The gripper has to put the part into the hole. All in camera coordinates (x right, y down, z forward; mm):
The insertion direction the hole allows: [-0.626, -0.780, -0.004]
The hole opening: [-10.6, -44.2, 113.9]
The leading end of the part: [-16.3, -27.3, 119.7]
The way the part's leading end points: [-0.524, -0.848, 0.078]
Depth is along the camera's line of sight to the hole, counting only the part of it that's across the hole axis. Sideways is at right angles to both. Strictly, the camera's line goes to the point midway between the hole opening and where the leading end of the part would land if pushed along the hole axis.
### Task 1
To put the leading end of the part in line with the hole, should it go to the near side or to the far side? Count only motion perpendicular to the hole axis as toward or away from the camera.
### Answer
Near side

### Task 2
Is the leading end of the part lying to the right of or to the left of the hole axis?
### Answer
Left

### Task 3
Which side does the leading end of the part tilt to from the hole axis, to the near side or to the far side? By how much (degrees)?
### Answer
5° to the far side

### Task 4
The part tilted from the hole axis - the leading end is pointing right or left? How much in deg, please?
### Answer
7° right
